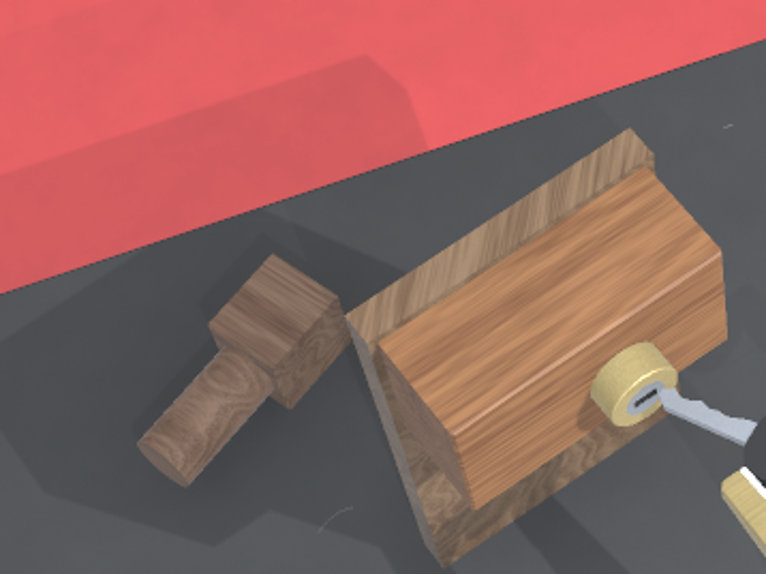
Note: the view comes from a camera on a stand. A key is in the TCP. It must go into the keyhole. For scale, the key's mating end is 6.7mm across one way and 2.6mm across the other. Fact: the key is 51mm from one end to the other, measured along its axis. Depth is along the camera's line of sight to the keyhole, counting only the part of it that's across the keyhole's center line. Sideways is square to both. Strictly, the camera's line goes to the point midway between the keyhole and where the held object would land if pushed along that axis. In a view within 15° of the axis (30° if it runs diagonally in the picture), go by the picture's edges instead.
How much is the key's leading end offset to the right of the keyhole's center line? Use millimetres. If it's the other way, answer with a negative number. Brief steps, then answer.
Tip at (661, 394), keyhole at (645, 398)
Gap along the axis ≈ 1.7 mm
Pushed straight in, it lands at (657, 389)
Its miss has a component of 14.4 px to the right
Scale that way ≈ 3.69 px/mm
Offset = 14.4 / 3.69 = 3.9 mm
Answer: 3.9

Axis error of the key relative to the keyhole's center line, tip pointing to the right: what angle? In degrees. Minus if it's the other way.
-23
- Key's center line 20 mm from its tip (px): (724, 422)
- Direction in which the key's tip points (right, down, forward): [-0.83, -0.41, 0.37]
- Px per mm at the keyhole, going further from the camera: 1.5
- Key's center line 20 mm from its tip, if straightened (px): (705, 445)
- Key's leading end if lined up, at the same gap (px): (649, 402)
